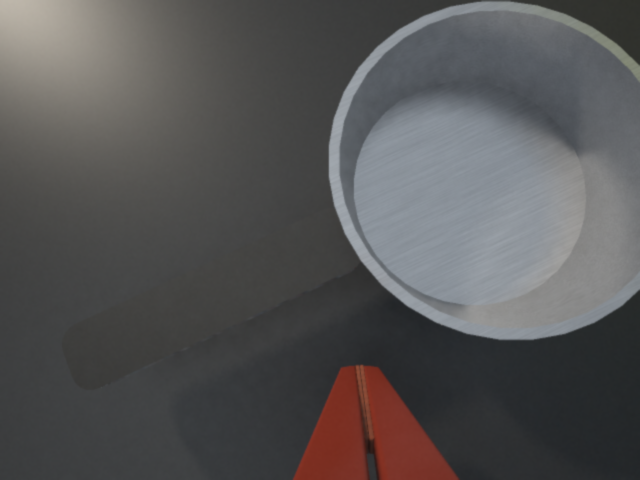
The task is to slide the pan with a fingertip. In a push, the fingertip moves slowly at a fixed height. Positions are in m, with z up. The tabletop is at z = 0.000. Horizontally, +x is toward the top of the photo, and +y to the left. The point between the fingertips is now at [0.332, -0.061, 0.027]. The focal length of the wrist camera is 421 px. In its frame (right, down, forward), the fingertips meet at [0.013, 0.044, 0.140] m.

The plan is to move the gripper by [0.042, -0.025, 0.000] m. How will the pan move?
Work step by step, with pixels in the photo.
The push goes from [359, 371] to [431, 246].
In the photo, it goes mostly up.
The center of mass is at [457, 191]. Projected to the push's height, it's at [468, 181].
The push's line passes through the center of mass.
Pushing up, through the center of mass, slides it with almost no turn.
Answer: It slides along with almost no turn.
